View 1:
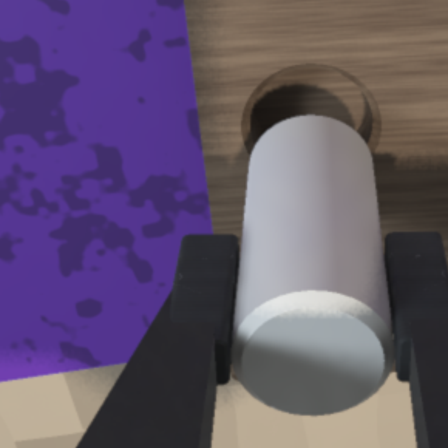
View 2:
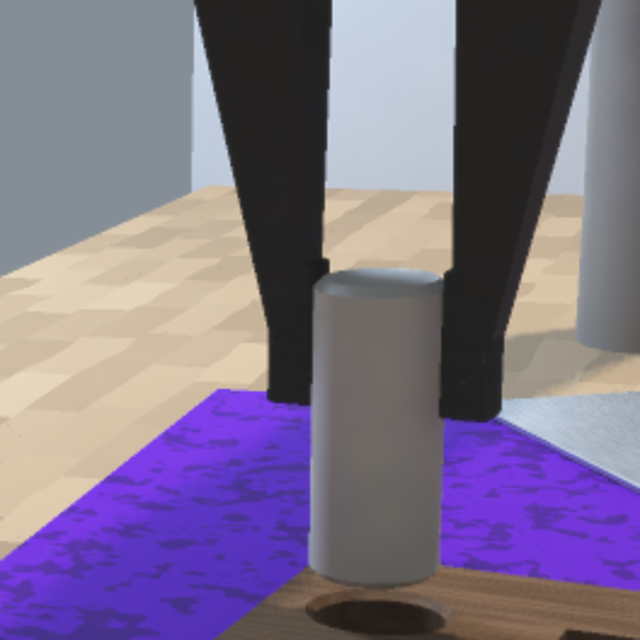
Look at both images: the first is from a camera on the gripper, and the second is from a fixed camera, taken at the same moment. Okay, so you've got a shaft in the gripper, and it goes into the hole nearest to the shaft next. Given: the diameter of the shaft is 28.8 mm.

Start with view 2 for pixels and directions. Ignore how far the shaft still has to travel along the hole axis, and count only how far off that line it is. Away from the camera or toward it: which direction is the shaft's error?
Toward the camera.
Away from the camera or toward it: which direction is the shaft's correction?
Away from the camera.
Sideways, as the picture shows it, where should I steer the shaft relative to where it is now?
Further right
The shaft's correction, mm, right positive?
1.8 mm
